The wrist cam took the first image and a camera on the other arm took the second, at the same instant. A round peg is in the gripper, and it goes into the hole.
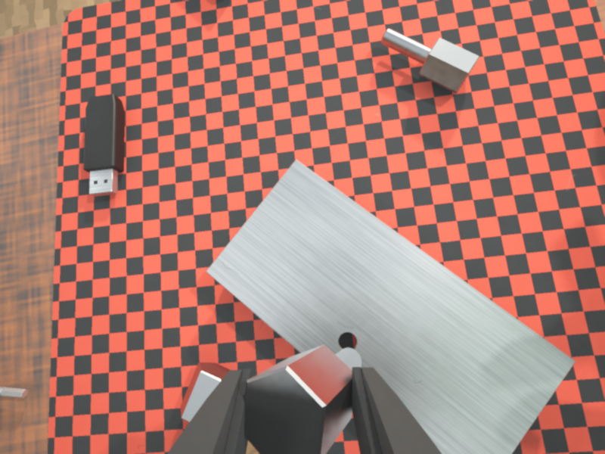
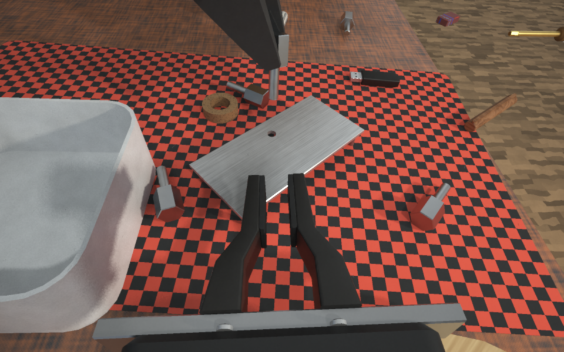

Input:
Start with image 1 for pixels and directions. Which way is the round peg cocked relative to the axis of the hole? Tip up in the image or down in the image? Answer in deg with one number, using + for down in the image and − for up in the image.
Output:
-3

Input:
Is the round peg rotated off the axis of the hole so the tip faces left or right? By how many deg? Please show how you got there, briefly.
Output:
Tip at (350, 359)
30 mm back along its center line: (310, 393)
If it were straight, that would be at (354, 389)
The difference has a component of 44.7 px left
At about 4.79 px/mm, that's 44.7 / 4.79 = 9.3 mm
Its tail end leans asin(9.3 / 30) = 18° that way, so its tip points right
Answer: Right, 18°

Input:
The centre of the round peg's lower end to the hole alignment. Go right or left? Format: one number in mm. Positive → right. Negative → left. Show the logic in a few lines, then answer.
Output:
Tip at (350, 359), hole at (347, 342)
Gap along the axis ≈ 34.3 mm
Pushed straight in, it lands at (347, 341)
Its miss has a component of 0.0 px left
Scale that way ≈ 2.59 px/mm
Offset = 0.0 / 2.59 = 0.0 mm
Answer: 0.0
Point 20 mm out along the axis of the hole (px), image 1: (349, 351)
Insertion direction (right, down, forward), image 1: [0.11, 0.17, 0.98]
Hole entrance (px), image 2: (271, 133)
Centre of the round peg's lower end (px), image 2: (273, 99)
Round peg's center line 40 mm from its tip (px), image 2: (275, 39)
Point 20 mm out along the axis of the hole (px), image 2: (272, 114)
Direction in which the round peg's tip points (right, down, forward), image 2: [-0.05, 0.84, 0.54]
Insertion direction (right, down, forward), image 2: [-0.06, 0.63, 0.77]
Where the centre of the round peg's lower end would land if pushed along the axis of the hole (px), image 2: (271, 133)
